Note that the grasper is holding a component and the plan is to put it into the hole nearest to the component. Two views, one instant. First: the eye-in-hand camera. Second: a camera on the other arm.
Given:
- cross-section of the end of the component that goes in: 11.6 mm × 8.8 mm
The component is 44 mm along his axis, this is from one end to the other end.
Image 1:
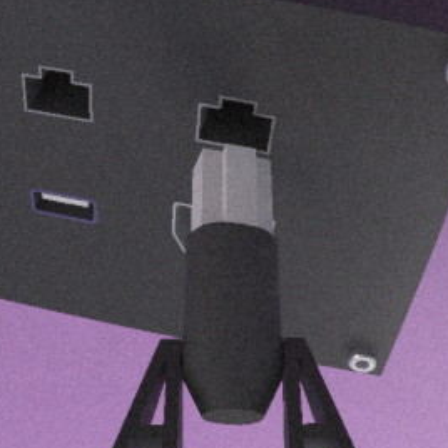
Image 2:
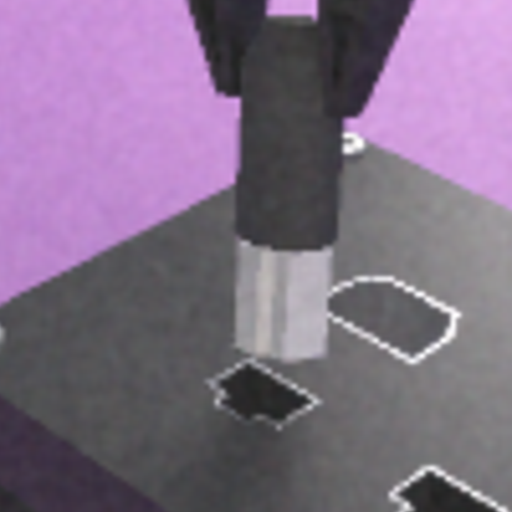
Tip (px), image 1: (231, 164)
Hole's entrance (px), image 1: (234, 128)
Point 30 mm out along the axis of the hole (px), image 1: (199, 252)
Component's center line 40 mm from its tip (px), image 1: (232, 392)
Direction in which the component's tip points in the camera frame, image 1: [-0.01, -0.84, 0.54]
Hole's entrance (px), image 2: (263, 392)
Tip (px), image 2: (279, 347)
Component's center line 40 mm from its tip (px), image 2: (295, 48)
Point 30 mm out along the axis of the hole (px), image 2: (269, 200)
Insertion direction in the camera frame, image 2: [-0.02, 0.85, 0.53]
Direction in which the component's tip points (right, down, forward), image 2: [-0.05, 0.97, 0.24]
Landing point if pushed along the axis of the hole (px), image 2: (277, 379)
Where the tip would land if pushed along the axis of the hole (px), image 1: (236, 146)

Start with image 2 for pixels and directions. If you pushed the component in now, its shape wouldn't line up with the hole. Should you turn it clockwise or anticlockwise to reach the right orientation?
Turn it anticlockwise.

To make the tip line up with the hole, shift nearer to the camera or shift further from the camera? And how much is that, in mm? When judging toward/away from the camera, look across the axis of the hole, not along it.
Nearer, 3.1 mm

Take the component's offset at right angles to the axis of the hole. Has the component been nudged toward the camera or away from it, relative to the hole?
Away from it

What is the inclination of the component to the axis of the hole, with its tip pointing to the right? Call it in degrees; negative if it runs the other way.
-1

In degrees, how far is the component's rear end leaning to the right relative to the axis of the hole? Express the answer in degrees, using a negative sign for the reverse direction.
+1

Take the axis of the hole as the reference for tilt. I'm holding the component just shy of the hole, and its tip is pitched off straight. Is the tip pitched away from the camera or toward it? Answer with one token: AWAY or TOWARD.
TOWARD

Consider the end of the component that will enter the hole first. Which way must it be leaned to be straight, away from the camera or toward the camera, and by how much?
Away from the camera, 18°

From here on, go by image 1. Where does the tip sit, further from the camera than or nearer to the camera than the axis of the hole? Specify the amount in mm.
Further, 3.5 mm

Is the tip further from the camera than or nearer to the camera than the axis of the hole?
Further
